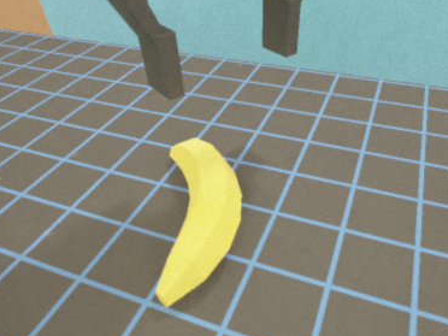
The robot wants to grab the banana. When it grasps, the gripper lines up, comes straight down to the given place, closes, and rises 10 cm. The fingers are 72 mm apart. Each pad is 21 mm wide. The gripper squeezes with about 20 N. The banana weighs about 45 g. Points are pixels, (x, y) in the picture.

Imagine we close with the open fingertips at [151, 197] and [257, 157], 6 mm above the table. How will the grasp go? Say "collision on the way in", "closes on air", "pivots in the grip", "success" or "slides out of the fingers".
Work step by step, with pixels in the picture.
Way in: clear.
The fingers overlap it by 18 mm from their tips.
Width at the pads: 29 mm
Once gripped, the pads press on it head-on.
Weight: about 45 g
Center of mass: [204, 199], 25 mm horizontally from the middle of where it's gripped
The pads can hold that.
Answer: success
